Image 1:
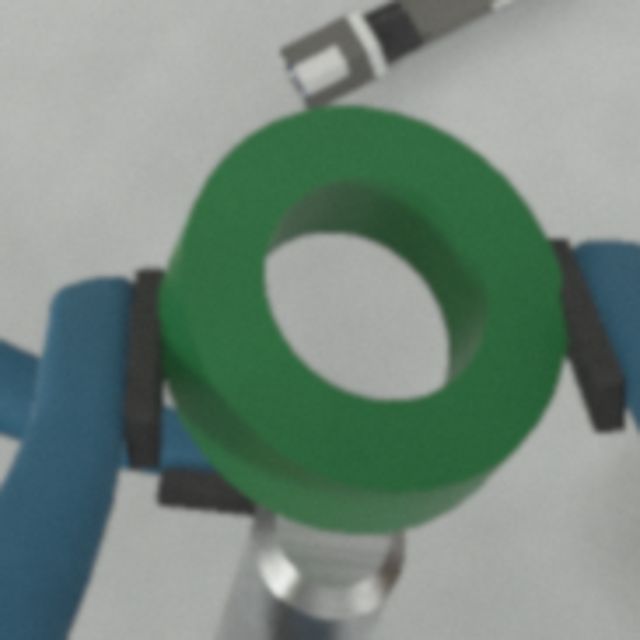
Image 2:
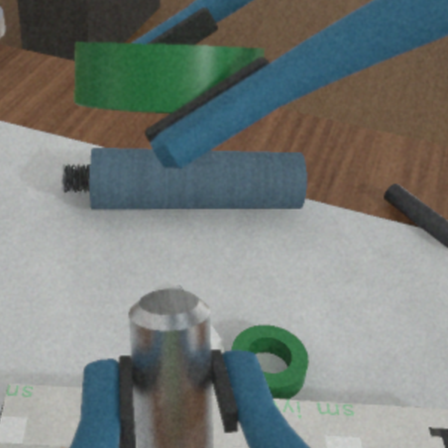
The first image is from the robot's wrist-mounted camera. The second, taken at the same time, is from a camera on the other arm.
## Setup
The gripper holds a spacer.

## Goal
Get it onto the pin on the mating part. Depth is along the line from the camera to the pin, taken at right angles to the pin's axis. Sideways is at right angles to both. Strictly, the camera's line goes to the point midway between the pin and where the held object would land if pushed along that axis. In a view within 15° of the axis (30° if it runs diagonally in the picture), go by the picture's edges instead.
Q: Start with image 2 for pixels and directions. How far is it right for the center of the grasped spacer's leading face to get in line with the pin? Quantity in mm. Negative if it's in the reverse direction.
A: -1.2
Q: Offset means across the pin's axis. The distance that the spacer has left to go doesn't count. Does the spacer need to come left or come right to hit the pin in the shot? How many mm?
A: Left, 1.2 mm
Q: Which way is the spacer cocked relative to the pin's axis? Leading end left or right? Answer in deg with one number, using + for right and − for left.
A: -4
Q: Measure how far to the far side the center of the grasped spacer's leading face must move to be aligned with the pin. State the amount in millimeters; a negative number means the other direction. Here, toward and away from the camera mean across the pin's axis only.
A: 5.7
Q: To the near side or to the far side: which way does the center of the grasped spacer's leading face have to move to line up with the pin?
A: Far side
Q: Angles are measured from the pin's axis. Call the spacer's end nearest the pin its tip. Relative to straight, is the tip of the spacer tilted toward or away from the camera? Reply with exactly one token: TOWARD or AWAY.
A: TOWARD
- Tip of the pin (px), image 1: (332, 528)
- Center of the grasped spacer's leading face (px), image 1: (343, 336)
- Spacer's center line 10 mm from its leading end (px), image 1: (377, 284)
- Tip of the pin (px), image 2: (168, 301)
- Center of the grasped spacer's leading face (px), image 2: (167, 105)
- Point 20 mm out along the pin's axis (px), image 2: (164, 200)
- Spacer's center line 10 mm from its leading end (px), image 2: (169, 45)
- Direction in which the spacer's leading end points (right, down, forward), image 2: [-0.03, 0.99, 0.14]
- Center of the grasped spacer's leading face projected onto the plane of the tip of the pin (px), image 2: (175, 315)
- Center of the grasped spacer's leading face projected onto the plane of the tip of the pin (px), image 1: (274, 530)
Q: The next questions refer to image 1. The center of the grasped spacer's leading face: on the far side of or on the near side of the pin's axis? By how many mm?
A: Near side, 2.6 mm
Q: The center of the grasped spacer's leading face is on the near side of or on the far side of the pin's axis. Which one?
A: Near side
